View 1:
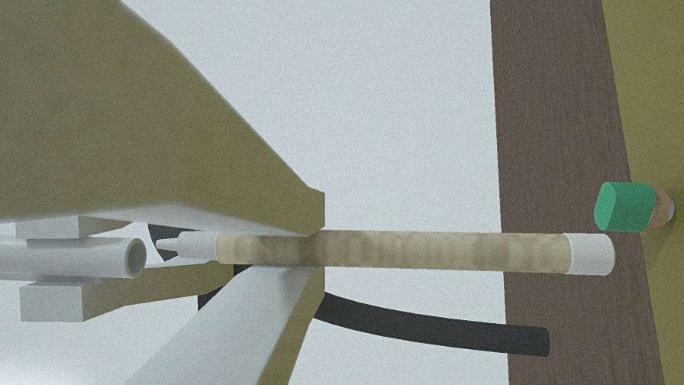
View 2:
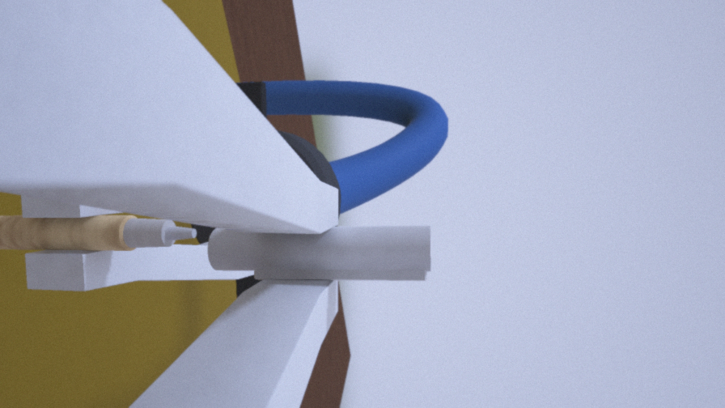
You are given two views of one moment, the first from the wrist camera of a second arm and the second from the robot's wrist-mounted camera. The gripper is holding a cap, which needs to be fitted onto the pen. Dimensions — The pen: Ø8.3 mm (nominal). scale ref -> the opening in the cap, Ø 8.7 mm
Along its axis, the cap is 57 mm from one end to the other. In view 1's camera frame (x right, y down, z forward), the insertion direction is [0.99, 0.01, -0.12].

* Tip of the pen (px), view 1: [158, 244]
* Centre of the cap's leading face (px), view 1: [136, 258]
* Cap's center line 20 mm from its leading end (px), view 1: [71, 255]
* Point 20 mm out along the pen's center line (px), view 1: [92, 242]
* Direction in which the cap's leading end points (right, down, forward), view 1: [0.99, 0.02, -0.10]
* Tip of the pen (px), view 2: [194, 233]
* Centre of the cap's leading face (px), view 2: [217, 249]
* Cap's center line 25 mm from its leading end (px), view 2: [307, 248]
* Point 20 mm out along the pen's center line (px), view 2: [263, 233]
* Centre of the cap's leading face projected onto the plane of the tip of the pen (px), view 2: [194, 248]
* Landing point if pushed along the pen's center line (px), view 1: [158, 258]

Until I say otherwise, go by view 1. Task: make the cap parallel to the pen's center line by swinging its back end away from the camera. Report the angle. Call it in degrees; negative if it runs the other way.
+1

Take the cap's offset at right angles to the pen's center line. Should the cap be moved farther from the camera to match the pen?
No

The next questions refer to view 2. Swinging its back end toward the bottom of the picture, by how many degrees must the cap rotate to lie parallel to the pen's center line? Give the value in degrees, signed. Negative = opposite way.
+1
